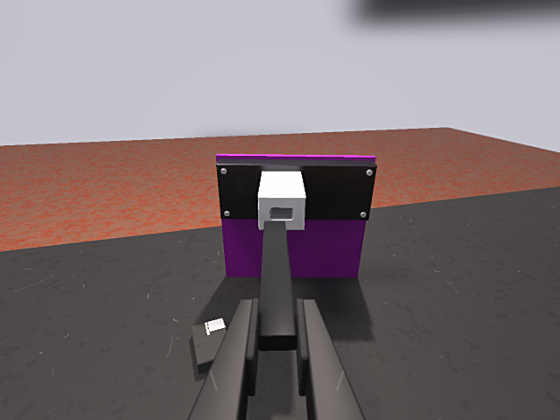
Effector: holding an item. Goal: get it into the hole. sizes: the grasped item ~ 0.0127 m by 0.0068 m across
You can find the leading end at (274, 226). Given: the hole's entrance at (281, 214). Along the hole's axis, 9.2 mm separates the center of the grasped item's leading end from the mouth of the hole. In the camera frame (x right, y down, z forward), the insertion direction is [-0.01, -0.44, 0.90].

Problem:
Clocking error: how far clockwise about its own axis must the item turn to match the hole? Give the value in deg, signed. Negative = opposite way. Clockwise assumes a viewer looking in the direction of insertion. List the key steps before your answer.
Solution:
Across its leading end, its midline runs from (263, 226) to (285, 226)
Matched to the hole, that would run from (263, 226) to (285, 226)
So it's rolled about 0°
=> 0
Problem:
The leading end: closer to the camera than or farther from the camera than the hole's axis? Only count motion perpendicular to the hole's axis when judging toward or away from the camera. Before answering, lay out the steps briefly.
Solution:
Leading end at (274, 226), hole at (281, 214)
Gap along the axis ≈ 9.2 mm
Pushed straight in, it lands at (274, 219)
Its miss has a component of 5.1 px farther from the camera
Scale that way ≈ 1.46 px/mm
Offset = 5.1 / 1.46 = 3.5 mm
=> Farther
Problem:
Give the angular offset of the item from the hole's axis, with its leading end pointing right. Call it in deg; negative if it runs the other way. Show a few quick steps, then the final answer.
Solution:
Leading end at (274, 226)
50 mm back along its center line: (276, 275)
If it were straight, that would be at (273, 279)
The difference has a component of 3.0 px right
At about 2.29 px/mm, that's 3.0 / 2.29 = 1.3 mm
Its tail end leans asin(1.3 / 50) = 1° that way, so its leading end points left
=> -1
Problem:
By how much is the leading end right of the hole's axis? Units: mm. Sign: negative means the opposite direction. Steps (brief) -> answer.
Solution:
Leading end at (274, 226), hole at (281, 214)
Gap along the axis ≈ 9.2 mm
Pushed straight in, it lands at (274, 219)
Its miss has a component of 6.7 px left
Scale that way ≈ 1.63 px/mm
Offset = 6.7 / 1.63 = 4.1 mm
=> -4.1
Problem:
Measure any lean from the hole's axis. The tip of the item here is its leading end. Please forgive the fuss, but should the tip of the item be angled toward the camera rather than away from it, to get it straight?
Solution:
Yes
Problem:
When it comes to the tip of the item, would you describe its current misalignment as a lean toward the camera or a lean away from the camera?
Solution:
Away
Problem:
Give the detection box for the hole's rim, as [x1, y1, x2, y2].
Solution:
[270, 208, 292, 219]
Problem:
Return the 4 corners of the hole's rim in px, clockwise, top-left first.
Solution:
(270, 208), (292, 208), (292, 219), (270, 219)
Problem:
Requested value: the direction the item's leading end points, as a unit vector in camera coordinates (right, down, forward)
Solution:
[-0.04, -0.40, 0.91]
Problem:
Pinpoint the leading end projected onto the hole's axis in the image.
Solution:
(281, 220)
